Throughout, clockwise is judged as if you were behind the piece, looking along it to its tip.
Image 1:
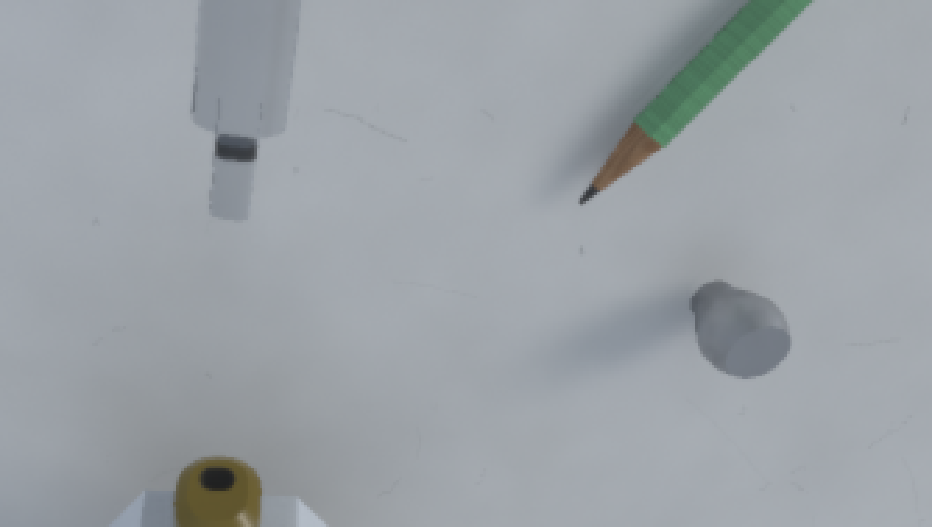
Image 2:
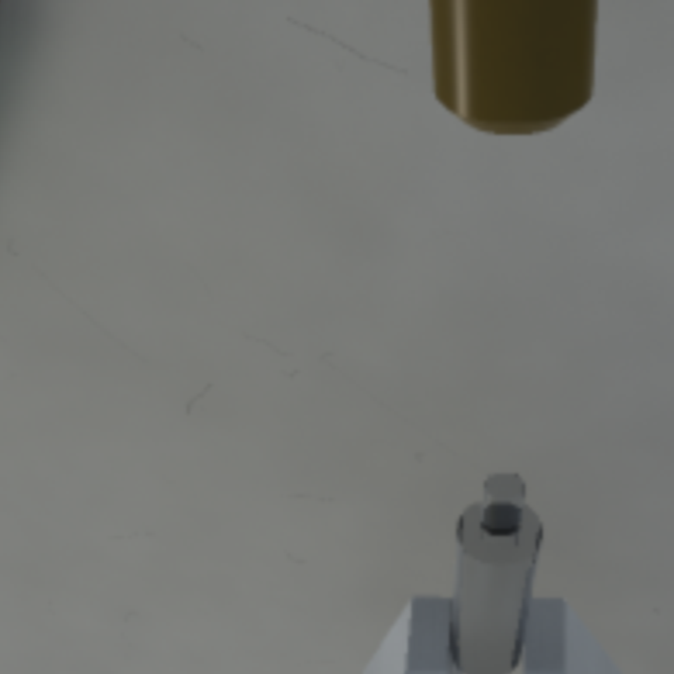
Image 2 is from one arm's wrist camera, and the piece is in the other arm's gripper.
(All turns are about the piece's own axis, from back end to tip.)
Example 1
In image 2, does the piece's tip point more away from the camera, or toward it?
toward
